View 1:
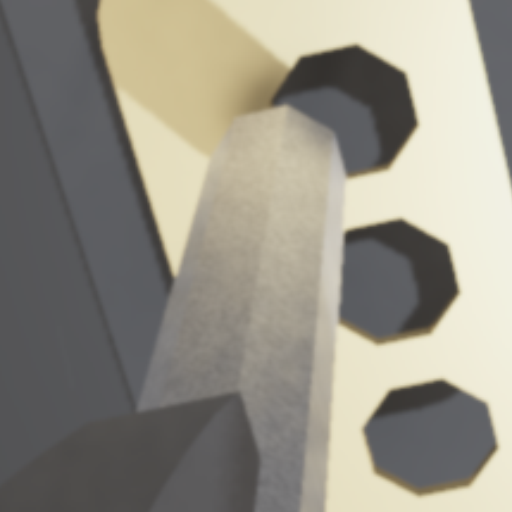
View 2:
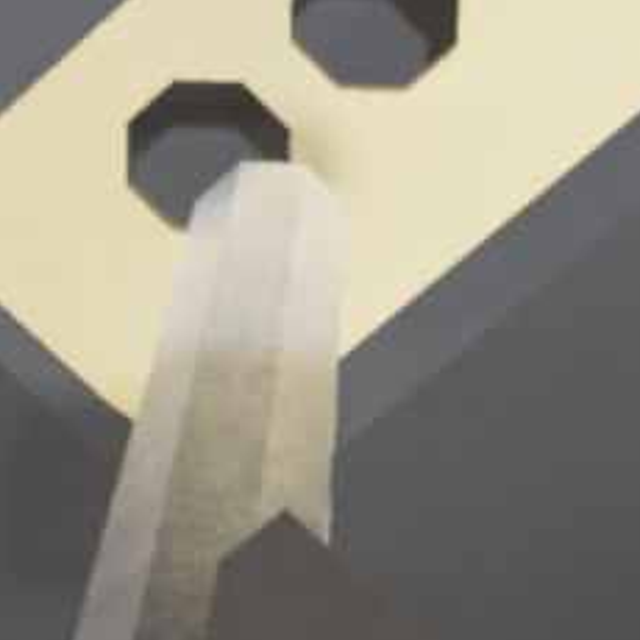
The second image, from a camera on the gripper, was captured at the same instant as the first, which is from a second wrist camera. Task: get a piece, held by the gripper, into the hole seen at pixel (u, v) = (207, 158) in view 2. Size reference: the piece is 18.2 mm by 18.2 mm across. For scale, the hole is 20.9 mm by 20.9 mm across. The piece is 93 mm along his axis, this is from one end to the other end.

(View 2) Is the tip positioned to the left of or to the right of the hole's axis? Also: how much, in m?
0.0097 m right

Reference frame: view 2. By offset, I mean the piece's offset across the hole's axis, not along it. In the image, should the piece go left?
Yes

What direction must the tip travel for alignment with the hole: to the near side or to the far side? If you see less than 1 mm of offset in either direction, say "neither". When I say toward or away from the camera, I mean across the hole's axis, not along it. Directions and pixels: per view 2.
Near side

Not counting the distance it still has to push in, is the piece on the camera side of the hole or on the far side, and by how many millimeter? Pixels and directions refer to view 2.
On the far side, 3.8 mm.

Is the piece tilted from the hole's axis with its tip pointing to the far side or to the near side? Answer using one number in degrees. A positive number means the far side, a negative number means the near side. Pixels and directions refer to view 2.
0

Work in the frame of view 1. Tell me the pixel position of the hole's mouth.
(345, 114)

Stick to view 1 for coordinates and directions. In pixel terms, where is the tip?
(278, 169)

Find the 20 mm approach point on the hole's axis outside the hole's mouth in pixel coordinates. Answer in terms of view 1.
(341, 170)

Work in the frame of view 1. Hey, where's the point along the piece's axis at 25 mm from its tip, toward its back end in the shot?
(263, 251)

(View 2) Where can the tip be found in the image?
(271, 232)

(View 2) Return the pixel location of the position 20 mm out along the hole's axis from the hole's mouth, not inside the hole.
(189, 223)

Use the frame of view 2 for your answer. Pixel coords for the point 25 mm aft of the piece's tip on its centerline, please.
(255, 329)

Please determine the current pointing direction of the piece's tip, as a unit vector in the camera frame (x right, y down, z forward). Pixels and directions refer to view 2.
[0.00, -0.30, 0.95]

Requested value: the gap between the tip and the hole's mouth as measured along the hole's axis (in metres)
0.0095

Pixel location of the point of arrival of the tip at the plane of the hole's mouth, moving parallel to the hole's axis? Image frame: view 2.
(276, 201)

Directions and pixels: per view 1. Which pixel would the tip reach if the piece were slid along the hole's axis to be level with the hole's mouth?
(282, 142)

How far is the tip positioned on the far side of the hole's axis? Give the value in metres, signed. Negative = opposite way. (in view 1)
0.0057
